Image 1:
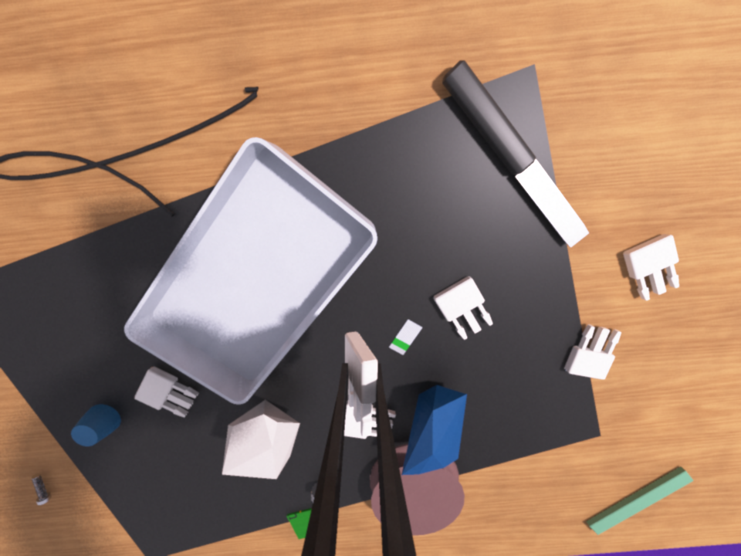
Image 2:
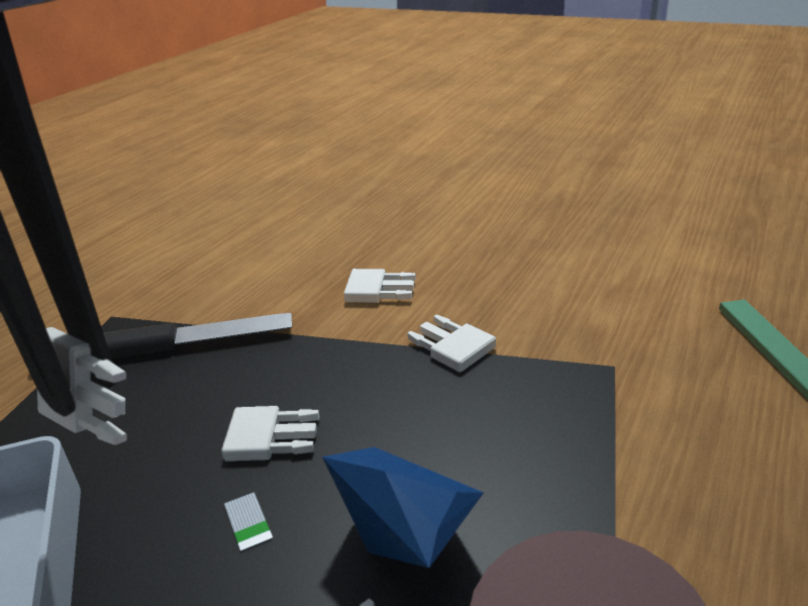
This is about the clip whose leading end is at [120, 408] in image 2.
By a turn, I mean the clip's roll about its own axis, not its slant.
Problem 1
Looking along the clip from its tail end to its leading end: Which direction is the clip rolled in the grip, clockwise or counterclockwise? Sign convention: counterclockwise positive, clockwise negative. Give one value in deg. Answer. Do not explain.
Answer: 18
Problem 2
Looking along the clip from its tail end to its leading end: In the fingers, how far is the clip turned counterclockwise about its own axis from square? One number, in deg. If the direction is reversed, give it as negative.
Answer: 18
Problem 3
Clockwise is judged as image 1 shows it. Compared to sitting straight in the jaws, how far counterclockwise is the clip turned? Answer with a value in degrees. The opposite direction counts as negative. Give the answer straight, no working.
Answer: 18
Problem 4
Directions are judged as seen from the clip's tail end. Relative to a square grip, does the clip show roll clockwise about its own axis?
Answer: No
